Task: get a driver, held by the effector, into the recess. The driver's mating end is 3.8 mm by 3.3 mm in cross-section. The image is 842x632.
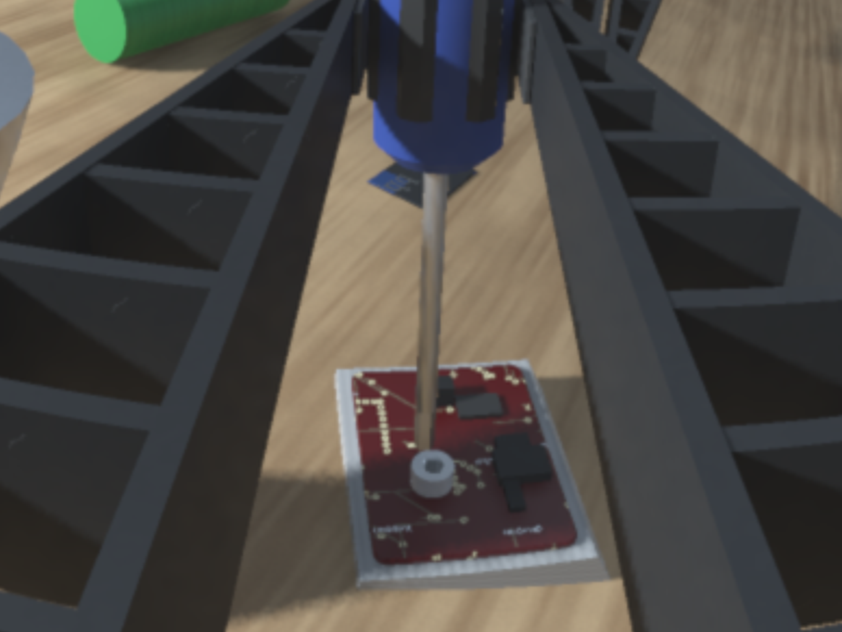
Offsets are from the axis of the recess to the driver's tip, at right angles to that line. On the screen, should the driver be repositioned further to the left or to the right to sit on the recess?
It should be repositioned further to the right.
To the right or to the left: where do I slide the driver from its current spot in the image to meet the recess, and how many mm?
To the right, 2 mm
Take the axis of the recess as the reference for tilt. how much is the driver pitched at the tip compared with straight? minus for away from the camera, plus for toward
+5°
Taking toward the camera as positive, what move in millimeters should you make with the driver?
-3 mm
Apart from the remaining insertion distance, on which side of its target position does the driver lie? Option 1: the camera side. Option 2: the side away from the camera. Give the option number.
1
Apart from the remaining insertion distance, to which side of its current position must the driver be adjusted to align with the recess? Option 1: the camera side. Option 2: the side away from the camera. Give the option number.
2
